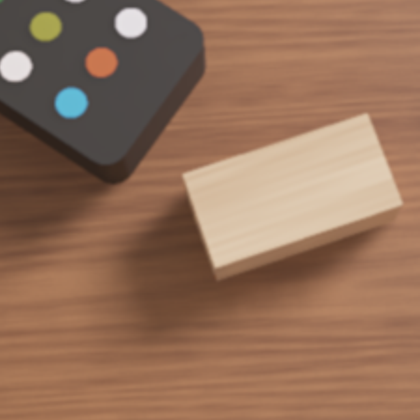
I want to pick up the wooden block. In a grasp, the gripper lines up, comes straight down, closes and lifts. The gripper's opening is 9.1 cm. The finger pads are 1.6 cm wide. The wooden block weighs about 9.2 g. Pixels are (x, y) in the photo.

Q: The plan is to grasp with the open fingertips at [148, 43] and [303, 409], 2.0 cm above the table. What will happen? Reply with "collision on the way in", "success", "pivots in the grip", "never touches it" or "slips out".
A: never touches it
